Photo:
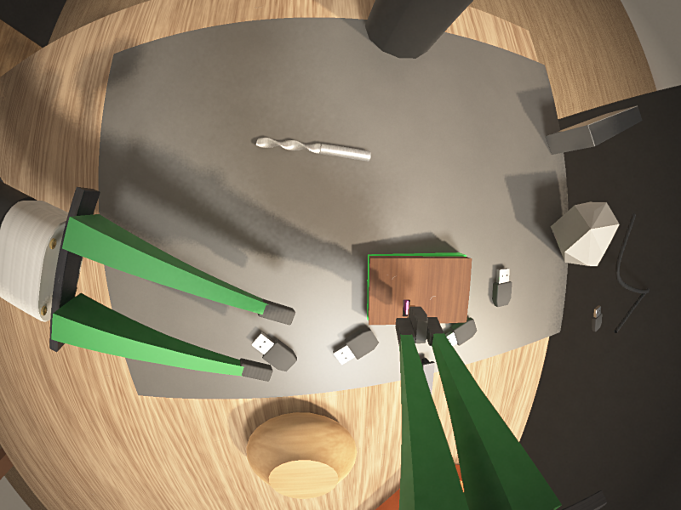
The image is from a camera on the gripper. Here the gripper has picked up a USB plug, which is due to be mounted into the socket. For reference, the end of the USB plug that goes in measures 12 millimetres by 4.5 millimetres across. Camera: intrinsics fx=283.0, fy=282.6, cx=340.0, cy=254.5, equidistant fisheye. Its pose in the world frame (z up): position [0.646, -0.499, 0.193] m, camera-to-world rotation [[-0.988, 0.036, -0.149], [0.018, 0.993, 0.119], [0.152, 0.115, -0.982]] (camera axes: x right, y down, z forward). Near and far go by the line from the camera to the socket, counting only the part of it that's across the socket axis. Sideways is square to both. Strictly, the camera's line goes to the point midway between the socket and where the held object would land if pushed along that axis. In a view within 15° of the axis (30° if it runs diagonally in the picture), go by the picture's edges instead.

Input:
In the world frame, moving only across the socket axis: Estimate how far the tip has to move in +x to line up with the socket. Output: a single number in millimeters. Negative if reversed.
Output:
1

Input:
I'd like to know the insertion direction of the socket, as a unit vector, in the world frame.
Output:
[-0.21, 0.00, -0.98]

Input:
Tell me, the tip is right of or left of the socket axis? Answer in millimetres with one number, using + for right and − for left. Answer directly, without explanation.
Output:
1

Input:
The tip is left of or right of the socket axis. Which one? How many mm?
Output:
Right, 1 mm

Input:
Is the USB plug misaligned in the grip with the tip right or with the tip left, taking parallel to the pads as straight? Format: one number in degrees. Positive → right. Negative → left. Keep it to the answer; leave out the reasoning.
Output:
0

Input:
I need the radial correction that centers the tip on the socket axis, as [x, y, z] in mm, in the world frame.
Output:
[1.1, -0.1, -0.2]
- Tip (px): (410, 313)
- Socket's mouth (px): (406, 308)
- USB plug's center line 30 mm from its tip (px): (420, 330)
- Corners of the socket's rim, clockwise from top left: (403, 299), (410, 299), (409, 316), (402, 316)
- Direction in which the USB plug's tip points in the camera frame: [0.06, -0.12, 0.99]
